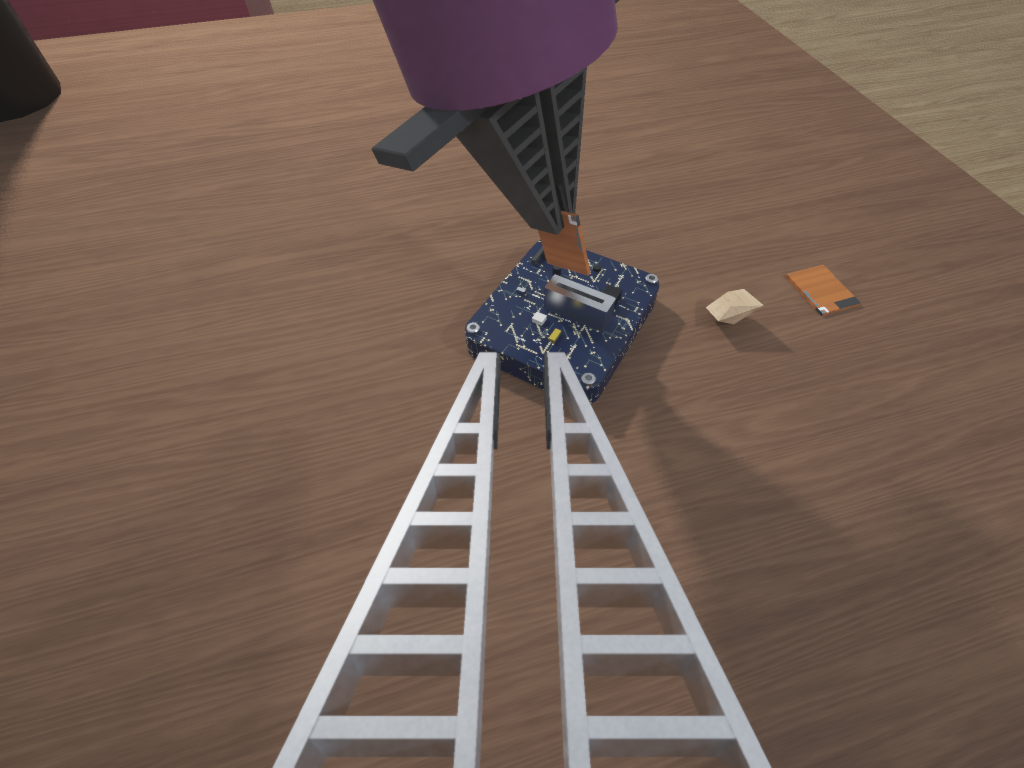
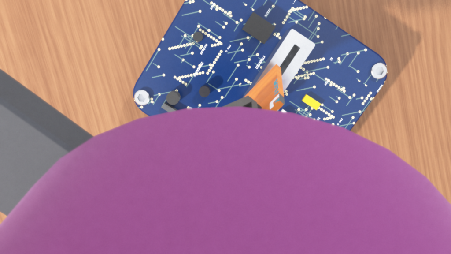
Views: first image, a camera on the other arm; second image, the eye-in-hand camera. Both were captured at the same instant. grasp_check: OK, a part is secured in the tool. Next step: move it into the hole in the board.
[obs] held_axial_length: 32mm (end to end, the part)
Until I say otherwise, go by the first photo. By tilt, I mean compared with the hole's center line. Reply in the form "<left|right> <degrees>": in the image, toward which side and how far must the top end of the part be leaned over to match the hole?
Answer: right 15
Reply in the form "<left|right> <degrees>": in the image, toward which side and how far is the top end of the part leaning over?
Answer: left 15
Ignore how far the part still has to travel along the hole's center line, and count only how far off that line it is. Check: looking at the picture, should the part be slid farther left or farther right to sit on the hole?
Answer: Farther right
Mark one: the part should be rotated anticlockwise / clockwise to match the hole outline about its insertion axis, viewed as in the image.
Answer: anticlockwise
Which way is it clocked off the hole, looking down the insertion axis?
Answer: Clockwise
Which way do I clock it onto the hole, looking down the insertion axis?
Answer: Counterclockwise
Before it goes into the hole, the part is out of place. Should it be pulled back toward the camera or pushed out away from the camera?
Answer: Pulled back
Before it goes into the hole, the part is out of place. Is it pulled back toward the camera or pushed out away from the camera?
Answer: Pushed out
